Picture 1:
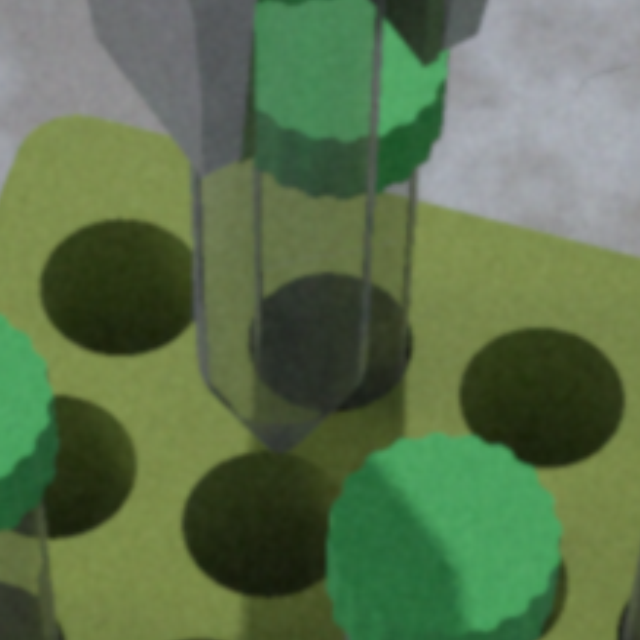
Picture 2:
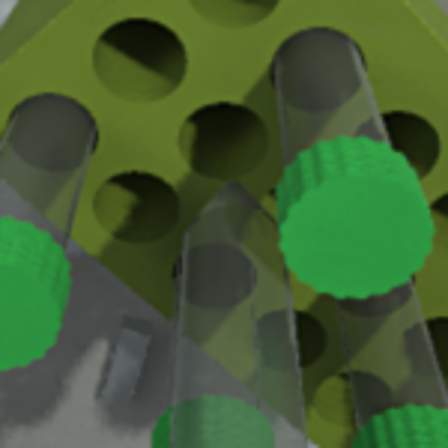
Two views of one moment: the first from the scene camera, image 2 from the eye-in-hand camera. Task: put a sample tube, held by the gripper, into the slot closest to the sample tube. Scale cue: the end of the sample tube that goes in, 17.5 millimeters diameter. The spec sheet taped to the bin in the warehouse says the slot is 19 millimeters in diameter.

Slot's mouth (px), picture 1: (266, 523)
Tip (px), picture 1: (280, 434)
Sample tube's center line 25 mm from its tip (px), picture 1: (282, 298)
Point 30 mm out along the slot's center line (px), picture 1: (266, 372)
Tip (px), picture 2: (233, 190)
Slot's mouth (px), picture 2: (223, 141)
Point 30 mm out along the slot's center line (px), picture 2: (224, 236)
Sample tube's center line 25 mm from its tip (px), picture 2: (235, 284)
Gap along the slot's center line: 16.8 mm
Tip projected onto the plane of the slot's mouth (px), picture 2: (232, 141)
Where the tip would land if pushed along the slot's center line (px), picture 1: (280, 516)
